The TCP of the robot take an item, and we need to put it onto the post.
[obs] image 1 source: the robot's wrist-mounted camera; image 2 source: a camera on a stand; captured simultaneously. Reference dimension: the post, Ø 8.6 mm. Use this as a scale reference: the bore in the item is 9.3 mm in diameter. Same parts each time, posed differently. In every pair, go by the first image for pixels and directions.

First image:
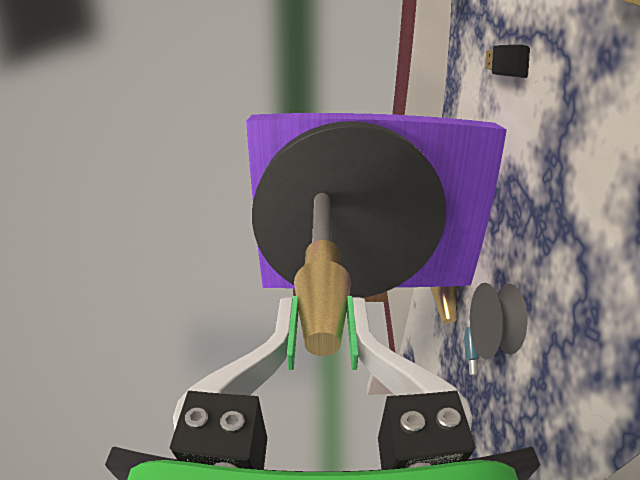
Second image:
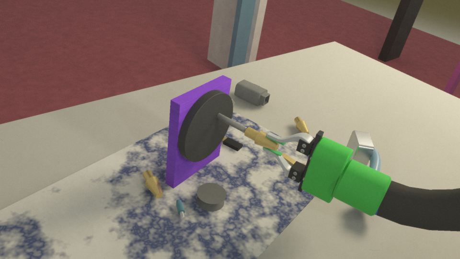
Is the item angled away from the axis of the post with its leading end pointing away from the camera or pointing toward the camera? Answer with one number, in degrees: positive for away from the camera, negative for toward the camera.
0.0

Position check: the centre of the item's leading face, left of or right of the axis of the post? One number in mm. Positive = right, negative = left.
0.2

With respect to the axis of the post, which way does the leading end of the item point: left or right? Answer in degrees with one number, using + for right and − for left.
0.0

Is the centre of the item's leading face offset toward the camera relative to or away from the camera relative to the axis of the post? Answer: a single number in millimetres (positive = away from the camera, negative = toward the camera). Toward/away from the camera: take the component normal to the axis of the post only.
0.1
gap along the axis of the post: 2.8 mm

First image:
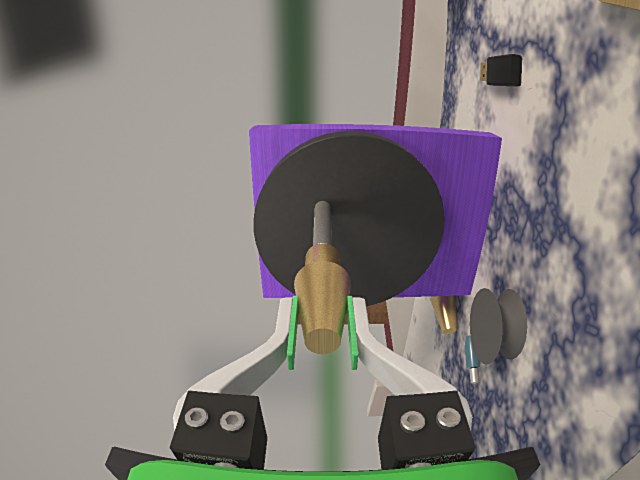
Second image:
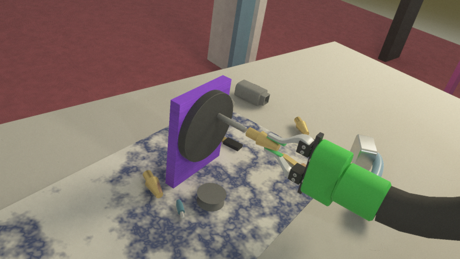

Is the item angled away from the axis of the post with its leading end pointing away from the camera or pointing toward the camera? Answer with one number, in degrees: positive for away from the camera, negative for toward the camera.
0.0

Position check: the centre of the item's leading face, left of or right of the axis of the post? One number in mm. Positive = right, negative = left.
0.0

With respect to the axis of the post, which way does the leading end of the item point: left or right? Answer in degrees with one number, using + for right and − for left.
0.0

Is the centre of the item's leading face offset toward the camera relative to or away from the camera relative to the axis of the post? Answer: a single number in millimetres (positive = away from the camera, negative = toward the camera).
0.0
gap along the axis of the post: 4.6 mm

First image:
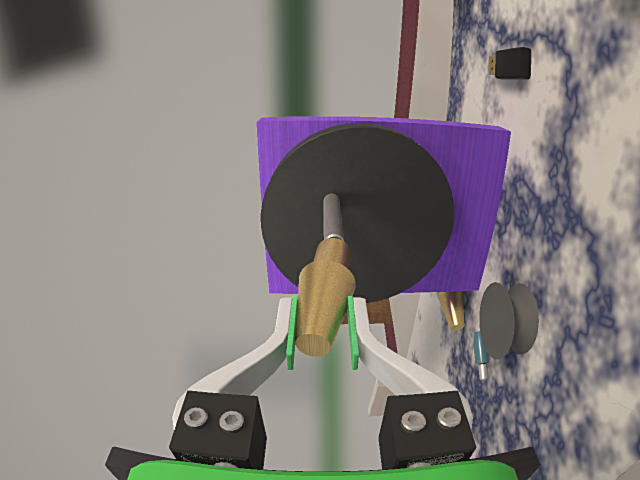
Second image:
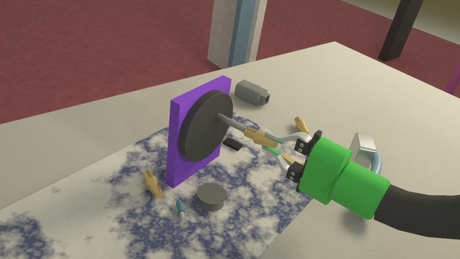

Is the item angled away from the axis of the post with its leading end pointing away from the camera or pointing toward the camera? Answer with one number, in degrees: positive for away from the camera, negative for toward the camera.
-5.4

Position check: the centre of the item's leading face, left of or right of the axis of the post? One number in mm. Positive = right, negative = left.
-0.3

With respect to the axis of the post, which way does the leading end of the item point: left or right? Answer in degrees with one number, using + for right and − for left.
9.2

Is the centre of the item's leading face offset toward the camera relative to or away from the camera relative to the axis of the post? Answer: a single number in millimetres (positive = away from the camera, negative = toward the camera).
1.7
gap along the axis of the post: 3.6 mm

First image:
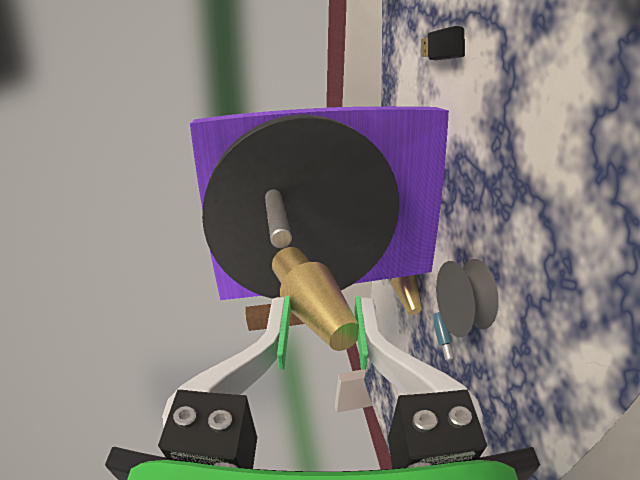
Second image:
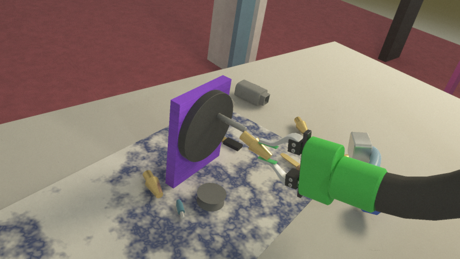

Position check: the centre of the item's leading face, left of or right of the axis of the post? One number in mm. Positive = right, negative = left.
0.8

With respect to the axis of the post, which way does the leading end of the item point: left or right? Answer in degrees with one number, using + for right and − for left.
-14.2

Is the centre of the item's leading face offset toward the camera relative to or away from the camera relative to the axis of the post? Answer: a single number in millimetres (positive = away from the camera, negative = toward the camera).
9.8
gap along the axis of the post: 2.1 mm

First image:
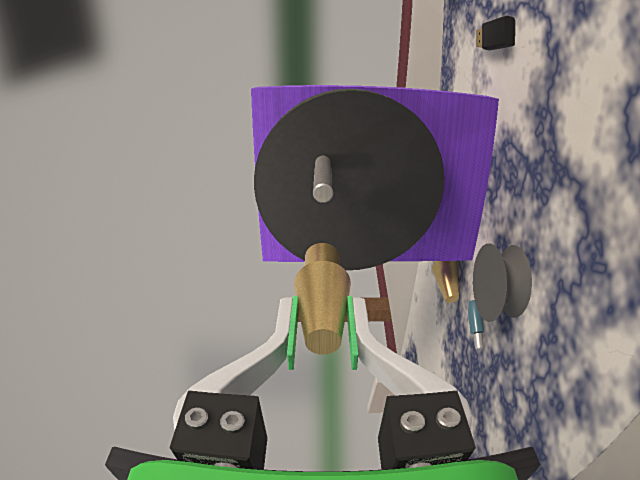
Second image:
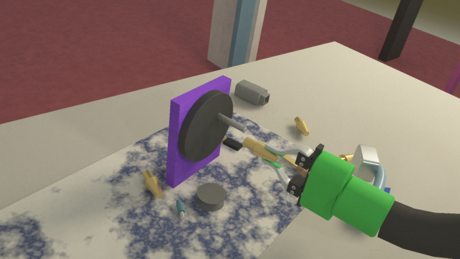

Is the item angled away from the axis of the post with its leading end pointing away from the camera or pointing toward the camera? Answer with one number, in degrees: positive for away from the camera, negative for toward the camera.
-0.6

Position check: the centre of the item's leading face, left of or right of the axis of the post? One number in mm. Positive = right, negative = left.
-0.4

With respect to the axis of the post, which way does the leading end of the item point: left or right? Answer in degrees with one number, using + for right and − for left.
-0.4

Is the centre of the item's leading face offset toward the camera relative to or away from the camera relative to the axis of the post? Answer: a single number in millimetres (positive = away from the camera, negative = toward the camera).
22.2
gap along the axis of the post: 15.0 mm

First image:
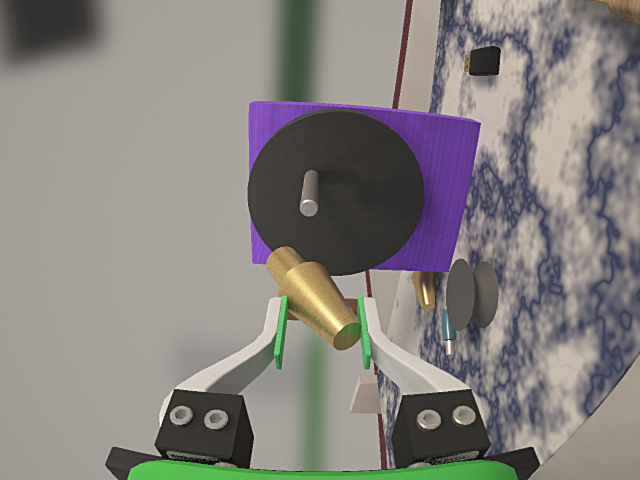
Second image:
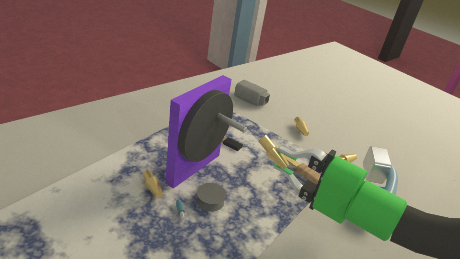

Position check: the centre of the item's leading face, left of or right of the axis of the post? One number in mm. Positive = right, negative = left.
-8.2

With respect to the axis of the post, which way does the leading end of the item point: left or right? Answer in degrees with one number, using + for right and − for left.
-29.3

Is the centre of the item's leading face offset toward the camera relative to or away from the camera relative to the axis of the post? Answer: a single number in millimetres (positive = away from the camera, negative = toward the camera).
11.2
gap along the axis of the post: 32.0 mm
